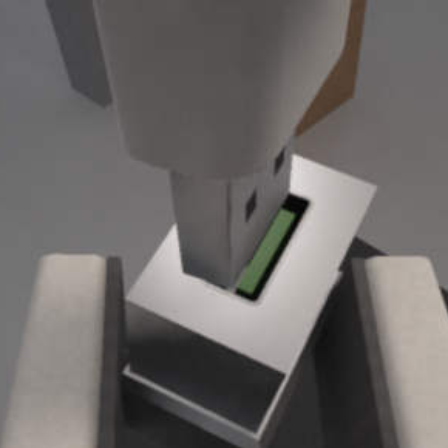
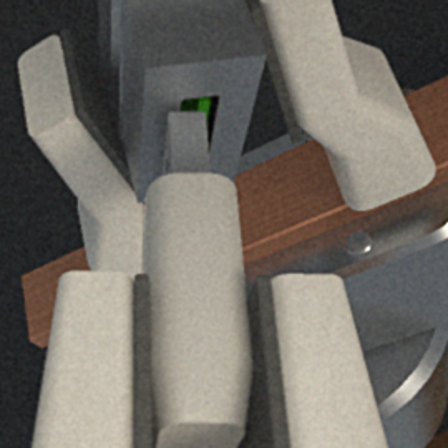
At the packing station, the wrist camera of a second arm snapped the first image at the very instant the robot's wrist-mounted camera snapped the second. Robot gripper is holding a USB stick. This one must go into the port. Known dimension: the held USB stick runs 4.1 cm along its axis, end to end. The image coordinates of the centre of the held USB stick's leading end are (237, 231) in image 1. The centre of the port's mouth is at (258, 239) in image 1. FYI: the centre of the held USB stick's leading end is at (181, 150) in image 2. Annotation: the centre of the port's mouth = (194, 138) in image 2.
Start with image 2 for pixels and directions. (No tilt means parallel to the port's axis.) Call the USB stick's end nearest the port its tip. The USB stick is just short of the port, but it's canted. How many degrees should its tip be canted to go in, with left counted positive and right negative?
+9°
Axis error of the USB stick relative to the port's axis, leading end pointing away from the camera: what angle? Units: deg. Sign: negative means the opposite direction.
4
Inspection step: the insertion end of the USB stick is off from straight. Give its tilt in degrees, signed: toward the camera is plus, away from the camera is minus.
-4°
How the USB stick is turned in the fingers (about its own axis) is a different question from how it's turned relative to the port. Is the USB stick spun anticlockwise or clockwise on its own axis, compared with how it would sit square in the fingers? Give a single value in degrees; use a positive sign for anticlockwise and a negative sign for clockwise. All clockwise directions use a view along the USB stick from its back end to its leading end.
0
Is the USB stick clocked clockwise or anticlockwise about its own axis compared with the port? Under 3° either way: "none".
none
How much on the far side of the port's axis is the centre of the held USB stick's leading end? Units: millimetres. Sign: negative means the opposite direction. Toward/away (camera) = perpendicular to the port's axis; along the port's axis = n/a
0.3
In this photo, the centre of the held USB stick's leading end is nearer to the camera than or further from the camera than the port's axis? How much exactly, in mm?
0.3 mm further
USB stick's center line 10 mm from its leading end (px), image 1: (236, 123)
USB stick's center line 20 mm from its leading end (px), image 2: (188, 278)
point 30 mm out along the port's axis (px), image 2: (254, 340)
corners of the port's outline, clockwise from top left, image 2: (180, 99), (220, 94), (205, 171), (171, 175)
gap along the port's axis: 0.9 mm
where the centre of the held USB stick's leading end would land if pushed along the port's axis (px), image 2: (180, 145)
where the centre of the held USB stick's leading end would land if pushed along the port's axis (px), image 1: (236, 238)
